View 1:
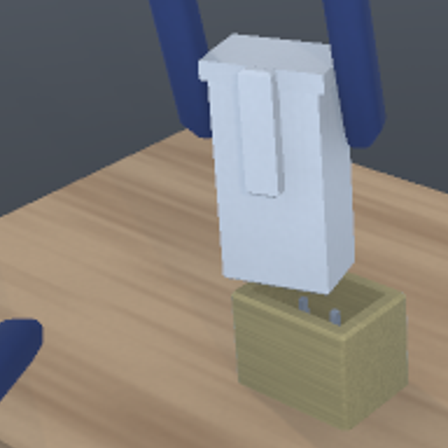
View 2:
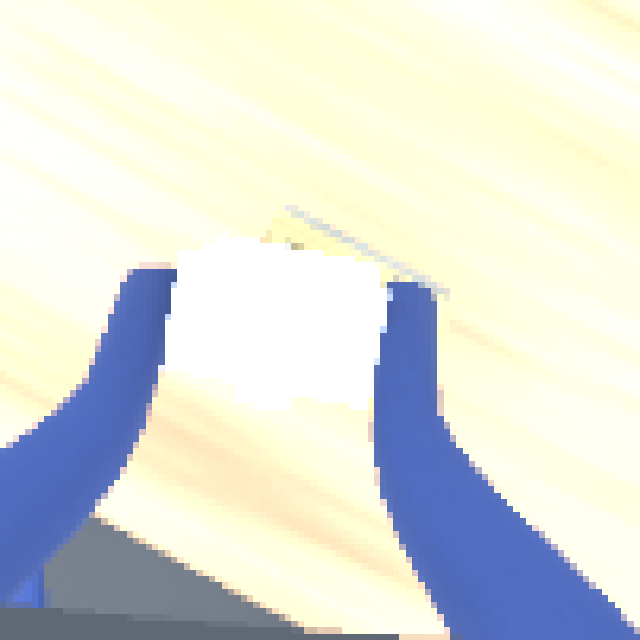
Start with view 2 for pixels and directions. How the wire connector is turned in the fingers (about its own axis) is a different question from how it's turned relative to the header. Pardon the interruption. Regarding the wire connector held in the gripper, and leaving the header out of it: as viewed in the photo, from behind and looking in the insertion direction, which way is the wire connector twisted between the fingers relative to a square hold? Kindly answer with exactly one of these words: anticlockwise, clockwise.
clockwise
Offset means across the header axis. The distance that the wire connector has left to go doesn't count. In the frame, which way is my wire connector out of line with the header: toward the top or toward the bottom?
top
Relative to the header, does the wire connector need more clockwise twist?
Yes.
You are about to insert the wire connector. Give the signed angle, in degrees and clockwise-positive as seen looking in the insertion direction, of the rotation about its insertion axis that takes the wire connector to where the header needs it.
+17°
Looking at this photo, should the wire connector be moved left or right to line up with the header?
It should be moved right.
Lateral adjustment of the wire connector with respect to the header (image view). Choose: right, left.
Right
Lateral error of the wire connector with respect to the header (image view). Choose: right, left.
Left
